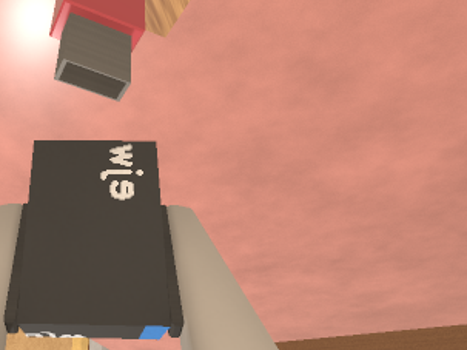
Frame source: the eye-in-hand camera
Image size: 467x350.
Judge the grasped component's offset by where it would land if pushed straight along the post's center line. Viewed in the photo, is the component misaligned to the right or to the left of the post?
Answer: Right
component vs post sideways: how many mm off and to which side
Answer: 1.8 mm, right
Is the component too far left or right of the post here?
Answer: right
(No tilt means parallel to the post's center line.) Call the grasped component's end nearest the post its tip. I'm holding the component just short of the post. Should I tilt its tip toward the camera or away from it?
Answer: Away from the camera.
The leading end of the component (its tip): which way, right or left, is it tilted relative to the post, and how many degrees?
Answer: Left, 3°
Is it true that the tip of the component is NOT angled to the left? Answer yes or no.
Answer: no
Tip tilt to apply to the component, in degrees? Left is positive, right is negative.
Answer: -3°
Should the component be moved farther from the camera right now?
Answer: Yes
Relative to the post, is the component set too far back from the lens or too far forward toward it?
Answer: Too far forward toward the lens, 4.7 mm.
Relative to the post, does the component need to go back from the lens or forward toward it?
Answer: Back from the lens, 4.7 mm.
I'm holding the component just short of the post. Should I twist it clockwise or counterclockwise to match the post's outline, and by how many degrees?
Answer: Clockwise, 22 degrees.
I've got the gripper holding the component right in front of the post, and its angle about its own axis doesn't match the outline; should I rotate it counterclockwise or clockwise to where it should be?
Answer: Rotate it 22° clockwise.
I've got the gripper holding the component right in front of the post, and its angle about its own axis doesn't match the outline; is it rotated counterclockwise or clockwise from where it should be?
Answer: It's rotated 22° counterclockwise from where it should be.
